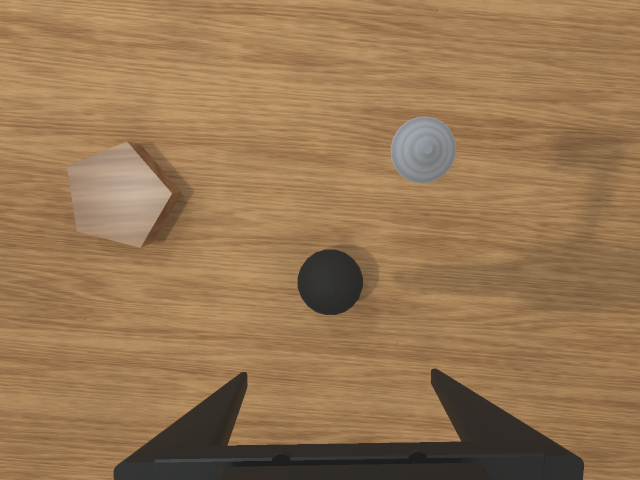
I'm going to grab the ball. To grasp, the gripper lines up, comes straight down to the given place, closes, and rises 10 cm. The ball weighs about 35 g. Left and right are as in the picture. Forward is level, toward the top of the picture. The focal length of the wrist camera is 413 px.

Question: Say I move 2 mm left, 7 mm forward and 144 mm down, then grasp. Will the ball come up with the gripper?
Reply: Yes
